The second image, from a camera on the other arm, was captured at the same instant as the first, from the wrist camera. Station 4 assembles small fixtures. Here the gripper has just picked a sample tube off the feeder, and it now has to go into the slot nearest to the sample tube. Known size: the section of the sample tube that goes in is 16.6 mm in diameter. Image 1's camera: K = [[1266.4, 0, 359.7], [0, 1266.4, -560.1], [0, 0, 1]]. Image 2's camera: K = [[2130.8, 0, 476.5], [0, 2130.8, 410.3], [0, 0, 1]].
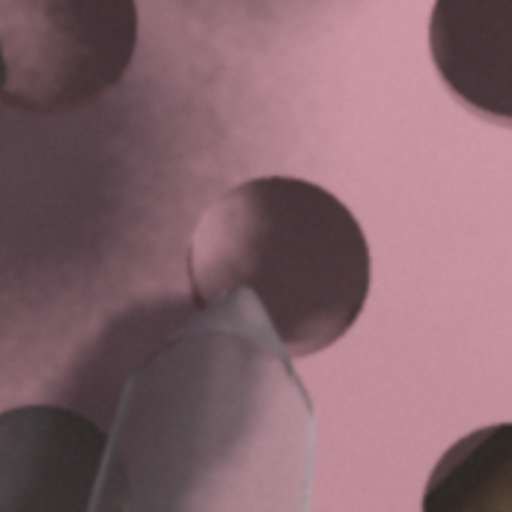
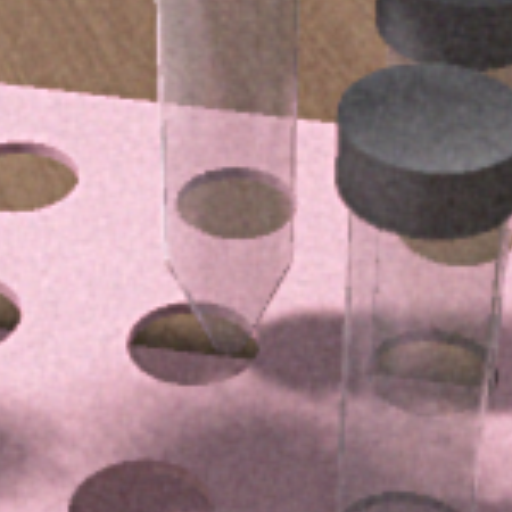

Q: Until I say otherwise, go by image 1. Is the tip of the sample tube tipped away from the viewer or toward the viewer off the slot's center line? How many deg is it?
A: 0 degrees
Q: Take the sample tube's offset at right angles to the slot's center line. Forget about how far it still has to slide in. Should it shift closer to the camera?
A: Yes
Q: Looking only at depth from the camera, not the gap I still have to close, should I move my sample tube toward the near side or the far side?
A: Toward the near side.
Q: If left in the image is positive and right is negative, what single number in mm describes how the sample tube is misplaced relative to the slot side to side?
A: +3.1 mm
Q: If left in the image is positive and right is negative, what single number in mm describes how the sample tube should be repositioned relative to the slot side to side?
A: -3.1 mm
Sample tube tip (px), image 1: (239, 308)
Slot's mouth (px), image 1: (279, 268)
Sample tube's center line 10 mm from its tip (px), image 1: (224, 386)
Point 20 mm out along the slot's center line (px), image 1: (255, 432)
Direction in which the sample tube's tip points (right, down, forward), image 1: [0.04, 0.00, 1.00]
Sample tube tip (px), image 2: (229, 342)
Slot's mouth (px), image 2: (193, 342)
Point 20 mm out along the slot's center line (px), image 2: (191, 221)
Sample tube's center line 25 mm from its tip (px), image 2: (228, 189)
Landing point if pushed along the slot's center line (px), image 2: (229, 348)
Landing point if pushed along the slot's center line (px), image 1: (240, 300)
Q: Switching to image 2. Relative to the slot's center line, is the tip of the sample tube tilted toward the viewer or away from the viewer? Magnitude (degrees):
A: 0 degrees
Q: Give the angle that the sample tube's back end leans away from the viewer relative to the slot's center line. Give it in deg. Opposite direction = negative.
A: 0
